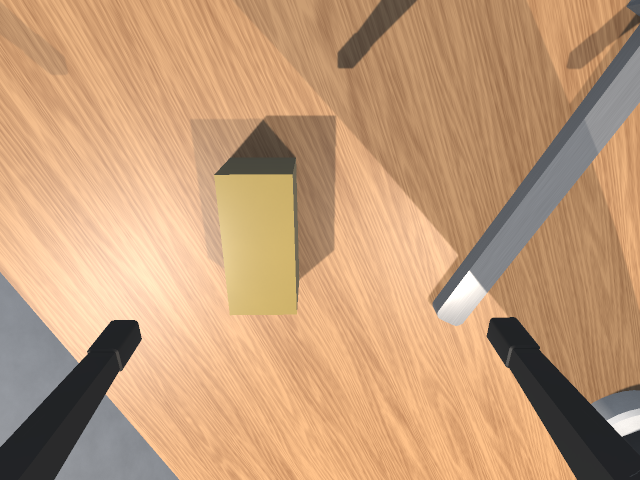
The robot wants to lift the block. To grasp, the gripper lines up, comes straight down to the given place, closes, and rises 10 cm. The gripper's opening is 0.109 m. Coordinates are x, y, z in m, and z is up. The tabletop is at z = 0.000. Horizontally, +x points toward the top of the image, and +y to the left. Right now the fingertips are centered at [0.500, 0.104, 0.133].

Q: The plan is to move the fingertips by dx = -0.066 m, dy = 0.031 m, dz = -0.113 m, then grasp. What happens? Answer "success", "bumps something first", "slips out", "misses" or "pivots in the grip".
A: misses
